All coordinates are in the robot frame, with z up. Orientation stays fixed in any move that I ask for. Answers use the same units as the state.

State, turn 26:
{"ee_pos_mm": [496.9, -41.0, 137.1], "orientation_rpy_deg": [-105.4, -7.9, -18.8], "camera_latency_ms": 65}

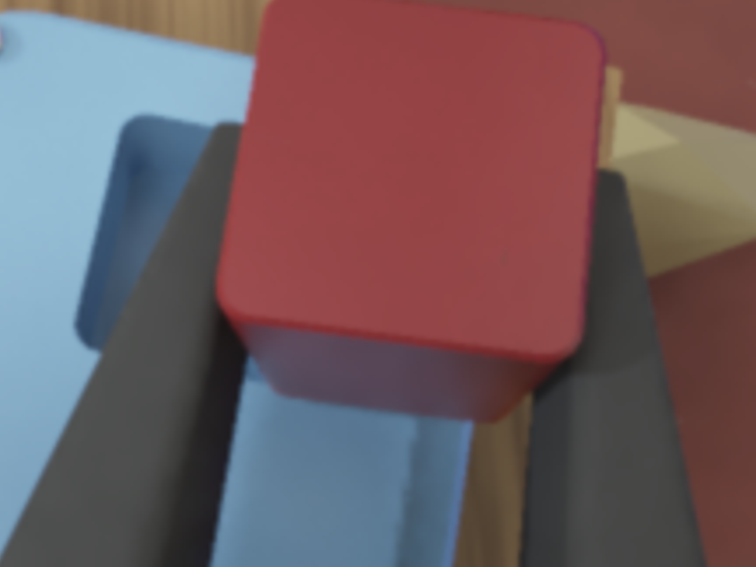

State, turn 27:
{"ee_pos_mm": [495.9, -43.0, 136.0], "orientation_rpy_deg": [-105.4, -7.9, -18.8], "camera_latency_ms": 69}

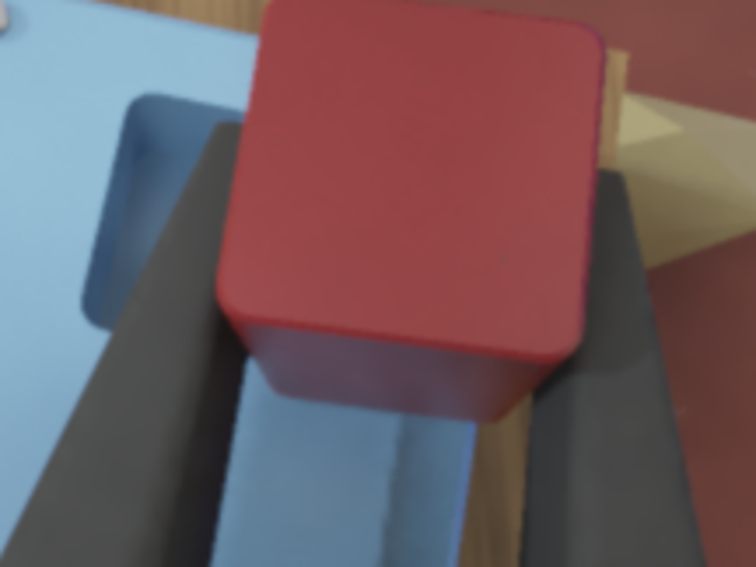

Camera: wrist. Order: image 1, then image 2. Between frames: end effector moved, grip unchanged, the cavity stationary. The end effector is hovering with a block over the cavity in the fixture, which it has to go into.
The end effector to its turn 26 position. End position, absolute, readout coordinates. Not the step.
[496.9, -41.0, 137.1]
